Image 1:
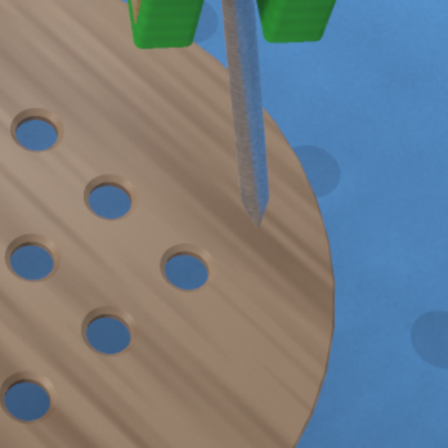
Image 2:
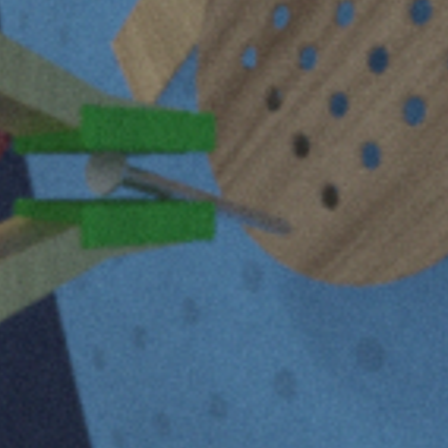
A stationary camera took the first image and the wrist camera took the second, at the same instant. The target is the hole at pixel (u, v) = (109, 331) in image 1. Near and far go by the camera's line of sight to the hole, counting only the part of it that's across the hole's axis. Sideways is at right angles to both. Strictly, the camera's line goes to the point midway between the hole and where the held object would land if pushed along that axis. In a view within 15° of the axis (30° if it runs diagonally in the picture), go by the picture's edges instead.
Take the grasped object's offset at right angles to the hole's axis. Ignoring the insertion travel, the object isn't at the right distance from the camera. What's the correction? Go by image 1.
Bring it closer to the camera.
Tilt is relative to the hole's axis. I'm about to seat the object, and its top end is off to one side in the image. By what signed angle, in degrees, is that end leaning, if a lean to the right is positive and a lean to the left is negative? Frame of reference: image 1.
-17°
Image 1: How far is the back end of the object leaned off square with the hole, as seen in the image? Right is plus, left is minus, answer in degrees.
-17°
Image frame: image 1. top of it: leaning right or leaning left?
left
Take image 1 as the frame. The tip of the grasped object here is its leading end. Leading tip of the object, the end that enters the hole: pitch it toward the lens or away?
Away
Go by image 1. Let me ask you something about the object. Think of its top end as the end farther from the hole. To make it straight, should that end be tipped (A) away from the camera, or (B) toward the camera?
B
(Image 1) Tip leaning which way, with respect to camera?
Toward the camera.
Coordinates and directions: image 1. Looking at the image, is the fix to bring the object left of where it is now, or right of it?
The fix is to bring it left.
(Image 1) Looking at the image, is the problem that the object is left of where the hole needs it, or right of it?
It's right of it.
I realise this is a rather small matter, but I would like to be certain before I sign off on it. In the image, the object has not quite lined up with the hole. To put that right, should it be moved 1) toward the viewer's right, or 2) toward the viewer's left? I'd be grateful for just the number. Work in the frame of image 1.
2
